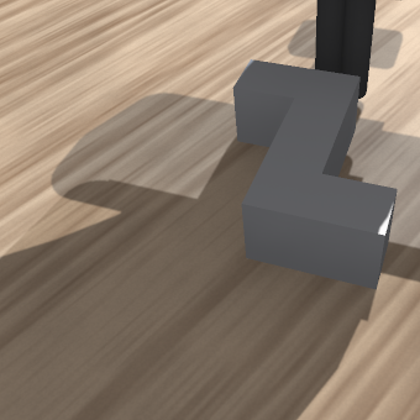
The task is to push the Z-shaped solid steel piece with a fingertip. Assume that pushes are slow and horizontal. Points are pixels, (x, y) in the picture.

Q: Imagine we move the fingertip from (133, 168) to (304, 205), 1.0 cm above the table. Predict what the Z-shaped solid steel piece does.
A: It slides, and turns counterclockwise by about 30° (seen from above).
